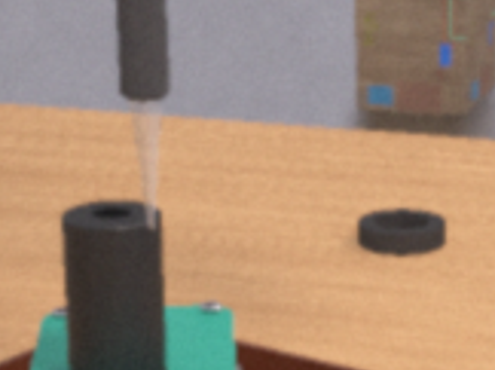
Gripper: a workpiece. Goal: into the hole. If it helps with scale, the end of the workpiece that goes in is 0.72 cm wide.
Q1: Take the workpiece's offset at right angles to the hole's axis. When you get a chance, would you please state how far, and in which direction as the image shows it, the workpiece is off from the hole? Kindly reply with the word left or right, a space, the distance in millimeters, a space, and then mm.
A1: right 8.4 mm

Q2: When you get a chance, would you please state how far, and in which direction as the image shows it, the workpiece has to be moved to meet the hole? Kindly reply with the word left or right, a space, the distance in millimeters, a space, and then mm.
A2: left 8.4 mm

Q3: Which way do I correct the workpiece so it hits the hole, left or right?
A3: left

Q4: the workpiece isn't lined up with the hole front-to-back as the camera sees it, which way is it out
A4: forward, toward the camera

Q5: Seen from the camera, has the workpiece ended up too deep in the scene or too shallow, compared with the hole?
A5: Too shallow

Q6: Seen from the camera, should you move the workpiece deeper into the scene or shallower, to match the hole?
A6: Deeper
